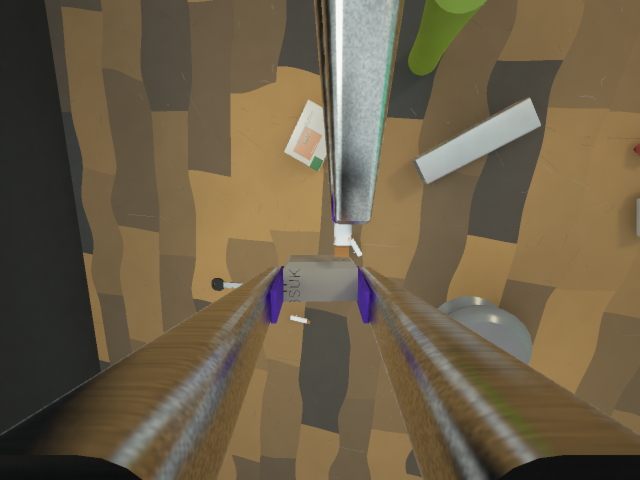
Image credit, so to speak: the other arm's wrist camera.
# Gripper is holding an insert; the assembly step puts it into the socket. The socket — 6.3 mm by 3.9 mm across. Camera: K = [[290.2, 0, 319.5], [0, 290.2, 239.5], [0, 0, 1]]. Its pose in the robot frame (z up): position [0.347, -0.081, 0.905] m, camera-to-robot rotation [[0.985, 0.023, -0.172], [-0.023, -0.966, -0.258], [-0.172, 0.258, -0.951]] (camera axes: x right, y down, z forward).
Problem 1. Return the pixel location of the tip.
[342, 256]
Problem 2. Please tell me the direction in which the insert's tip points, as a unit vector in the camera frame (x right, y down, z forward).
[-0.01, 0.99, 0.17]
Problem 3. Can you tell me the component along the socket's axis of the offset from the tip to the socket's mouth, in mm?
3.8 mm
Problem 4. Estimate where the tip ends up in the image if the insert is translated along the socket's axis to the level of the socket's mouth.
[342, 266]
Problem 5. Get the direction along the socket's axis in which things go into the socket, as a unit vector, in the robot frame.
[0.00, -0.99, 0.12]
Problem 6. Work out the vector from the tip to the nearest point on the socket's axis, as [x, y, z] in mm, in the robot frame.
[-2.8, -1.3, -11.2]
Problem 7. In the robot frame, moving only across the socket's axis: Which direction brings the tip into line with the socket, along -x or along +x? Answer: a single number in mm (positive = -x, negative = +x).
2.8
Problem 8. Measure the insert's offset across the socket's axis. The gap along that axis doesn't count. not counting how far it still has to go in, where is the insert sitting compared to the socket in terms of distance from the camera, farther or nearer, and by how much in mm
nearer, 11.5 mm
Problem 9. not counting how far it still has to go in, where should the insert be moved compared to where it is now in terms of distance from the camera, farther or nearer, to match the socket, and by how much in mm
farther, 11.5 mm
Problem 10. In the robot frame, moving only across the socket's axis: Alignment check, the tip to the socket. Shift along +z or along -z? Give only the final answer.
-z
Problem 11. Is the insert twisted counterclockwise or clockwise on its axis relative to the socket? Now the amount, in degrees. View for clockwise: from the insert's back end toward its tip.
Can't tell exactly from this view: probably between 39° clockwise and 6° clockwise. I'd look again from closer, or from another side.
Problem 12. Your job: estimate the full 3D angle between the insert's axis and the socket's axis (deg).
1°
